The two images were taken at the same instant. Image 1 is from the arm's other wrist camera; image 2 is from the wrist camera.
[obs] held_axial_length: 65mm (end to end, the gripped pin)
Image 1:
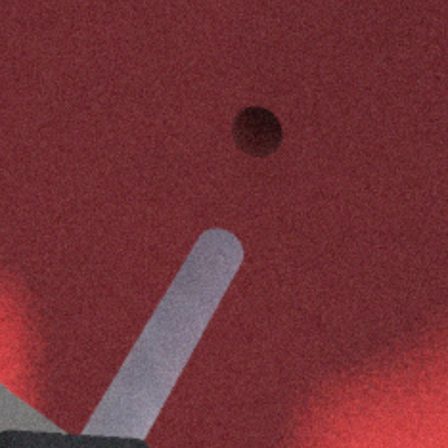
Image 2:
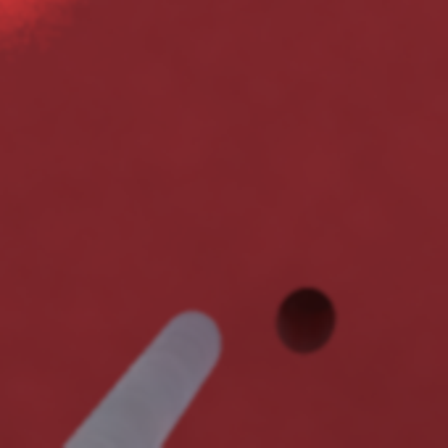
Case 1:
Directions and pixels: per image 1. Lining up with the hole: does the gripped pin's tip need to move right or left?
Right
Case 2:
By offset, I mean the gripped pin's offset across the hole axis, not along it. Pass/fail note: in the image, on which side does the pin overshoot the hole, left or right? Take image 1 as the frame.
Left
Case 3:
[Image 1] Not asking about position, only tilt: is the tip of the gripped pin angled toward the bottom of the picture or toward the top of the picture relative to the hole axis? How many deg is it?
Up, 3.7 degrees
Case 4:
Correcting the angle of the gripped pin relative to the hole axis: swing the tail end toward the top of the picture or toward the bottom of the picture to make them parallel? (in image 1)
Up
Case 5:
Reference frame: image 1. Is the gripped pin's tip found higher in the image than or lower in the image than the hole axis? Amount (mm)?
Lower, 8.3 mm
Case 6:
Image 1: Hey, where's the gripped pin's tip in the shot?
[219, 250]
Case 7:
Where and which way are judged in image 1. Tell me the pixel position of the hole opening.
[256, 131]
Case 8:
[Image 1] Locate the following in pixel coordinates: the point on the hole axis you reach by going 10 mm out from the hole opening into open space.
[227, 175]
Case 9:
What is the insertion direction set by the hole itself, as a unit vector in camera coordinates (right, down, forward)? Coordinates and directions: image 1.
[0.29, -0.62, 0.73]
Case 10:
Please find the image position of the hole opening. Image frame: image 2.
[305, 320]
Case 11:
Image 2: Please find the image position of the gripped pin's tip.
[190, 345]
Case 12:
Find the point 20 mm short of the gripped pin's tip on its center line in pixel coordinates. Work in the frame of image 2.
[127, 428]
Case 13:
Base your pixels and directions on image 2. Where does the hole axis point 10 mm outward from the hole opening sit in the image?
[297, 353]
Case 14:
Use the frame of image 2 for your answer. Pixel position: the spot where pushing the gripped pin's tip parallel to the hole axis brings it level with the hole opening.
[204, 317]
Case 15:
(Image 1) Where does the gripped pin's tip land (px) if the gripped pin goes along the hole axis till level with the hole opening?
[244, 211]
